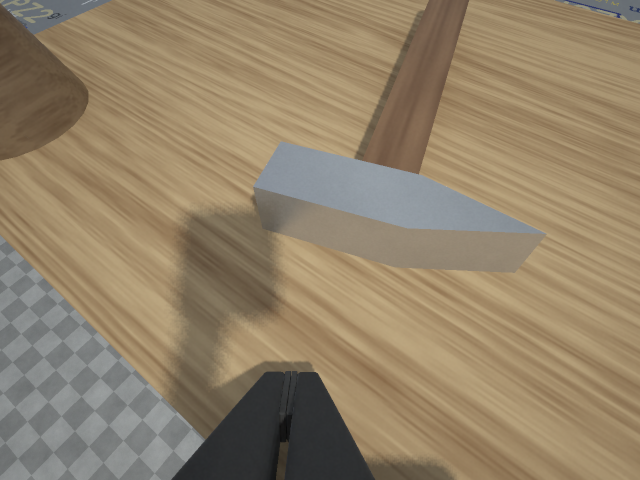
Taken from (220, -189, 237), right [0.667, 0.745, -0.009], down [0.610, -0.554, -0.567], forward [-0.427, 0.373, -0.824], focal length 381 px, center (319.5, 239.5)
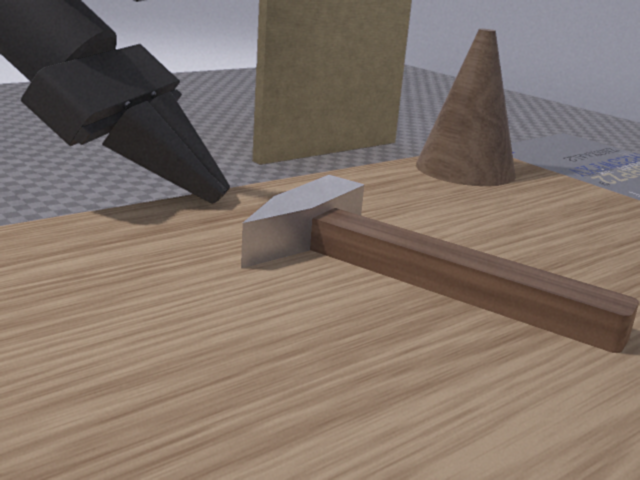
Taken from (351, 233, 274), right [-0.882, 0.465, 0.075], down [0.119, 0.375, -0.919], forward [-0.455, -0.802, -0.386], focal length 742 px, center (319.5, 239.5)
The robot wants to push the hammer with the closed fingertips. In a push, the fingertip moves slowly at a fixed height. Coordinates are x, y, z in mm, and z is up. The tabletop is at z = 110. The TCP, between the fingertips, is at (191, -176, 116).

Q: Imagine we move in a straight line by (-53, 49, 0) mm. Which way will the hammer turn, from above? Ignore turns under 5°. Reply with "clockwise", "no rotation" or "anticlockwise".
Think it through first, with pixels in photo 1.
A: The push goes from (291, 383) to (301, 202).
In photo 1, it goes mostly up.
The center of mass is at (374, 194). Projected to the push's height, it's at (372, 203).
The push's line passes left of the center of mass.
Pushing up, left of the center of mass, turns it clockwise.
Answer: clockwise
